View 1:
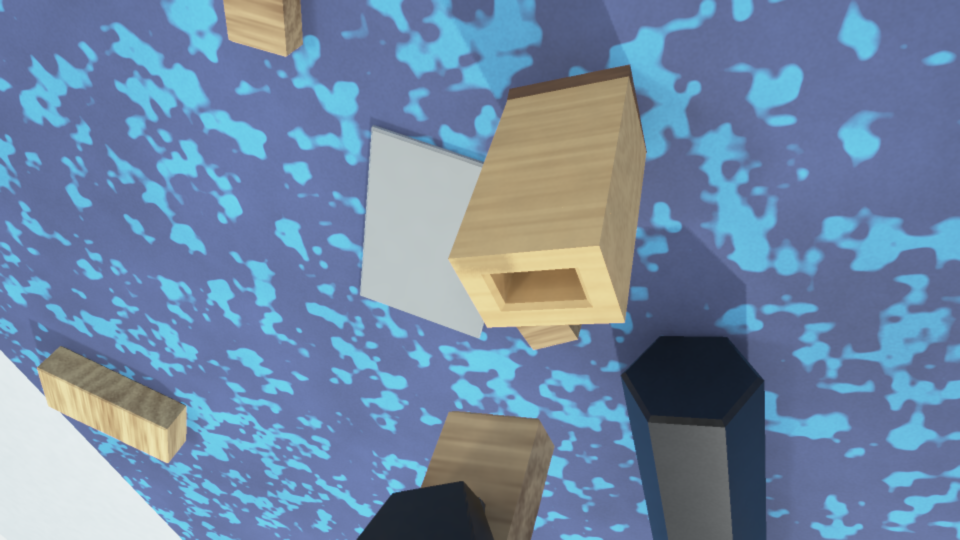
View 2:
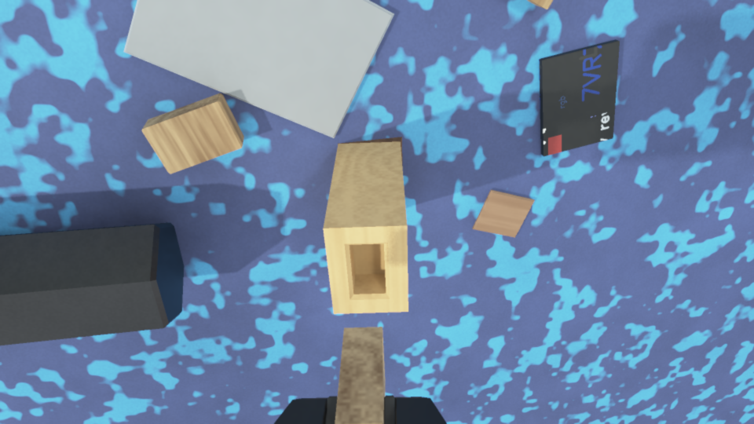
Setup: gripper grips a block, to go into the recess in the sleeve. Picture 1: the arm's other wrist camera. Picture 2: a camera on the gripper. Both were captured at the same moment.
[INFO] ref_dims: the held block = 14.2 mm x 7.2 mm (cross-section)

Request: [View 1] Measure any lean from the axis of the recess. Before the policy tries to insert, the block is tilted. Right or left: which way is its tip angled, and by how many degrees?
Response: Right, 3 degrees

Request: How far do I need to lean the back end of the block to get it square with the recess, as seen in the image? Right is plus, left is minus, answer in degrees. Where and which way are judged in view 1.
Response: 3°

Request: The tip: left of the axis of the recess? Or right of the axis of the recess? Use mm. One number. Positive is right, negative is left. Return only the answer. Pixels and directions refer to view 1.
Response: -0.3

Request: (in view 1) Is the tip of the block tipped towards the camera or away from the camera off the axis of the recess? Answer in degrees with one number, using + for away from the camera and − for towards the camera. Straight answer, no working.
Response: -1

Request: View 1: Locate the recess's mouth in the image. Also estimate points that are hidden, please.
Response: [537, 291]

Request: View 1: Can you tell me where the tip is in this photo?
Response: [502, 425]

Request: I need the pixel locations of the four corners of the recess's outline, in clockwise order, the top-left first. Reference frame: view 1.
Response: [488, 278], [573, 272], [586, 304], [504, 307]

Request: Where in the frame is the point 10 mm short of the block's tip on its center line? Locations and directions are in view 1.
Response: [481, 491]

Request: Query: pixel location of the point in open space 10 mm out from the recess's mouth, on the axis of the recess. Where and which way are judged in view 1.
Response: [525, 338]

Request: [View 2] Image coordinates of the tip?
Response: [365, 353]

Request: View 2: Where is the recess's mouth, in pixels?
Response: [368, 272]

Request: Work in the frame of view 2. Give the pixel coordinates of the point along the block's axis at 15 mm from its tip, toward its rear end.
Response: [363, 417]

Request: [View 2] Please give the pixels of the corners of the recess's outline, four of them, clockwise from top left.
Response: [348, 247], [383, 246], [386, 296], [353, 297]

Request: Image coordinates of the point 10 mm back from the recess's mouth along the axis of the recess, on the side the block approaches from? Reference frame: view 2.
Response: [367, 300]

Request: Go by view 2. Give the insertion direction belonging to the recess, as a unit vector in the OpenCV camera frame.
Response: [0.00, -0.54, 0.84]

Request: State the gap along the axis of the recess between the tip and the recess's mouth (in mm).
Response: 25.5 mm

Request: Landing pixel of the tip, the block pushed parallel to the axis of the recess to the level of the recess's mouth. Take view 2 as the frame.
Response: [368, 271]

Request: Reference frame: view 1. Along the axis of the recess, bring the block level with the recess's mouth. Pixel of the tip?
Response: [535, 291]

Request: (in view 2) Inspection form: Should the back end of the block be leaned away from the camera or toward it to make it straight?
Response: The back end should be leaned 4° away from the camera.

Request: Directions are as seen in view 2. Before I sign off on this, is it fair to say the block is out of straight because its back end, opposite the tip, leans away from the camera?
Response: No
